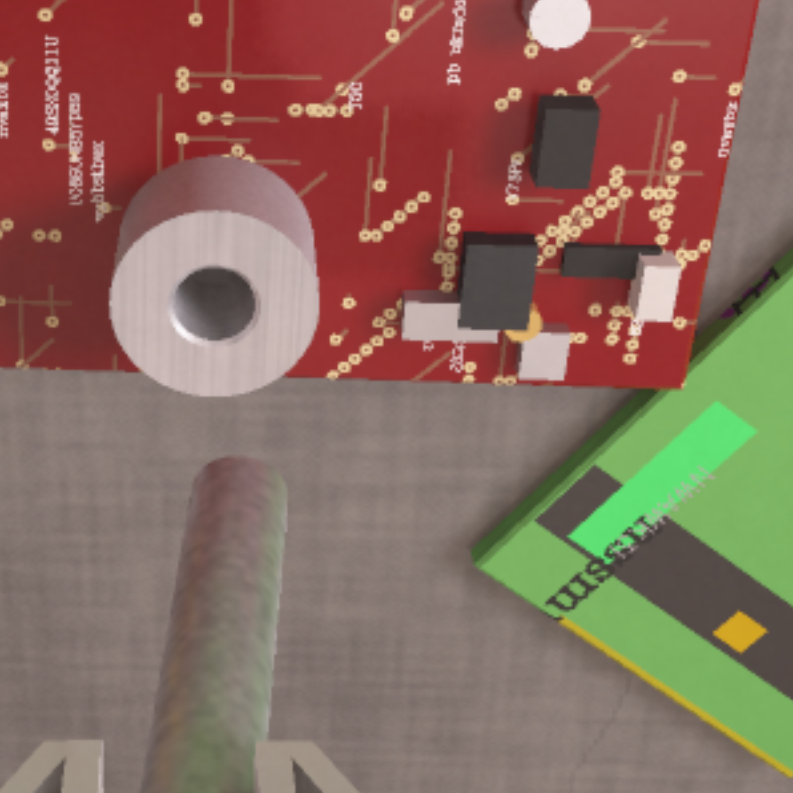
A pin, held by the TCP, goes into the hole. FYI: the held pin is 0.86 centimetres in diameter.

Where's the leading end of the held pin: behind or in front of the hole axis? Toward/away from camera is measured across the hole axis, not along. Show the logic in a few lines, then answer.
Tip at [239, 494], hole at [214, 306]
Gap along the axis ≈ 34.5 mm
Pushed straight in, it lands at [239, 312]
Its miss has a component of 5.3 px away from the viewer
Scale that way ≈ 8.31 px/mm
Offset = 5.3 / 8.31 = 0.6 mm
=> behind
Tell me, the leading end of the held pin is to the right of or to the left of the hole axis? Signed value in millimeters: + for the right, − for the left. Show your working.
Tip at [239, 494], hole at [214, 306]
Gap along the axis ≈ 34.5 mm
Pushed straight in, it lands at [239, 312]
Its miss has a component of 25.5 px to the right
Scale that way ≈ 9.38 px/mm
Offset = 25.5 / 9.38 = 2.7 mm
=> 2.7
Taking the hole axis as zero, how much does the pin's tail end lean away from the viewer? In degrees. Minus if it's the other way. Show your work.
If it were straight, the pin would be seen about 34° from end-on
It's seen about 38° from end-on
Its tail end leans 38 - 34 = 4° away from the viewer, so its tip points toward the viewer
=> 4
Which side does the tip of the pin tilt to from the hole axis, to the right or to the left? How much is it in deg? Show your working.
Tip at [239, 494]
30 mm back along its center line: [206, 751]
If it were straight, that would be at [239, 732]
The difference has a component of 32.3 px to the left
At about 13.95 px/mm, that's 32.3 / 13.95 = 2.3 mm
Its tail end leans asin(2.3 / 30) = 4° that way, so its tip points to the right
=> right, 4°
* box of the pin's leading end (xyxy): [191, 455, 287, 532]
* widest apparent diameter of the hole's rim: 82 px
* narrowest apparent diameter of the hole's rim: 73 px
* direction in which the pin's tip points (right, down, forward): [0.12, -0.53, 0.84]
